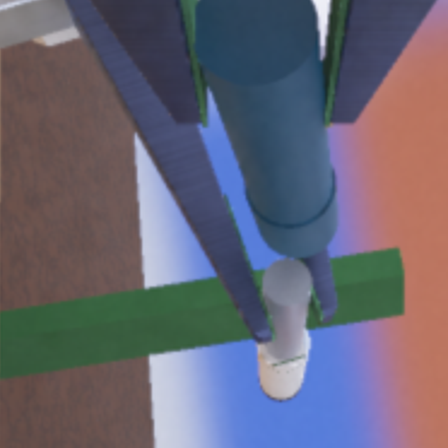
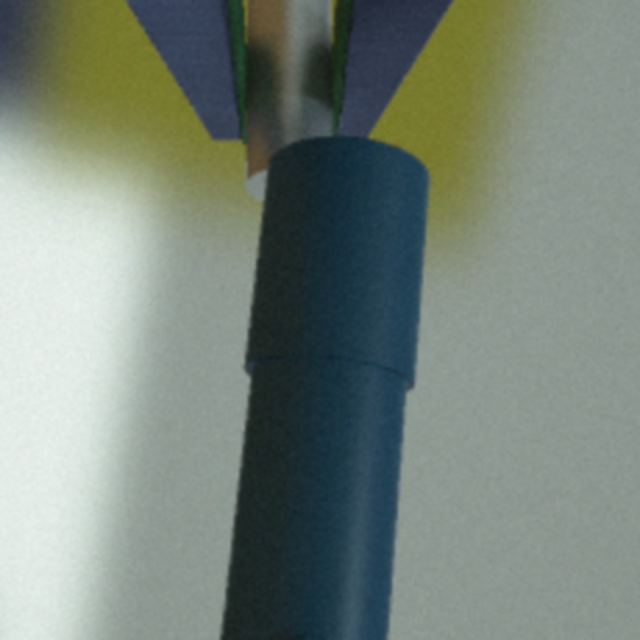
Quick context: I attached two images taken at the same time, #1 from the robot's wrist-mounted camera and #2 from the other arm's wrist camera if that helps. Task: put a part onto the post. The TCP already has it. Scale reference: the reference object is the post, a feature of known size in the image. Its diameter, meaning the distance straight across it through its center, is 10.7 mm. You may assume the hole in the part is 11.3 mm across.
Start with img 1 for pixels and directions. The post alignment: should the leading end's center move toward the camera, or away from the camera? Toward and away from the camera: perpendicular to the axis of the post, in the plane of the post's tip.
toward

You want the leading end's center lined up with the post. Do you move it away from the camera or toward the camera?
toward

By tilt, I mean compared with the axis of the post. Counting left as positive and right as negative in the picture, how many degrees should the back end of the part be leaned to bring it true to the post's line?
-5°
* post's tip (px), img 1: (287, 281)
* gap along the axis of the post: 0.36 cm
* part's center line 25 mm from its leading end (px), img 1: (289, 180)
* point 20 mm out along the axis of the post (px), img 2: (289, 345)

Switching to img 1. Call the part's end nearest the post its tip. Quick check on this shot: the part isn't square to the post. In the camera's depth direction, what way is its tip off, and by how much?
Away from the camera, 3°

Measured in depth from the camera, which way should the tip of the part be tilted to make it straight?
Toward the camera
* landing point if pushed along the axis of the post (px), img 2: (347, 142)
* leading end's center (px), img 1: (297, 219)
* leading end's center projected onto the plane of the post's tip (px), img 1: (297, 224)
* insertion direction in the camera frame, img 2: [0.00, -0.96, 0.28]
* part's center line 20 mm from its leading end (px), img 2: (331, 347)
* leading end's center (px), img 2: (348, 172)
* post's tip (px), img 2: (289, 186)
